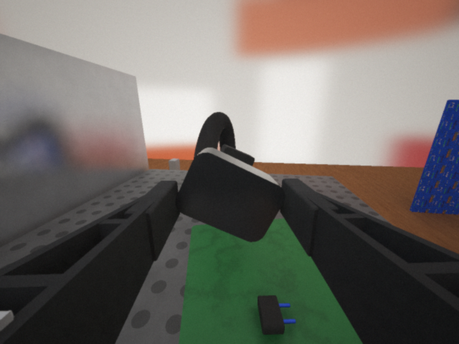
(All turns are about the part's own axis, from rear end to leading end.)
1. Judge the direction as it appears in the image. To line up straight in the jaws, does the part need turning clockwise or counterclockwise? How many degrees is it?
27° counterclockwise

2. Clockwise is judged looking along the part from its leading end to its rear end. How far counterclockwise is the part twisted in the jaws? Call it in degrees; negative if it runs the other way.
27

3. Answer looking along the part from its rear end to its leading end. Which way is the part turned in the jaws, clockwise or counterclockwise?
clockwise

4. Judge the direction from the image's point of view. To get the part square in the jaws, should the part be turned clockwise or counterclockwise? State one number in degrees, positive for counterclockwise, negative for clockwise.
27
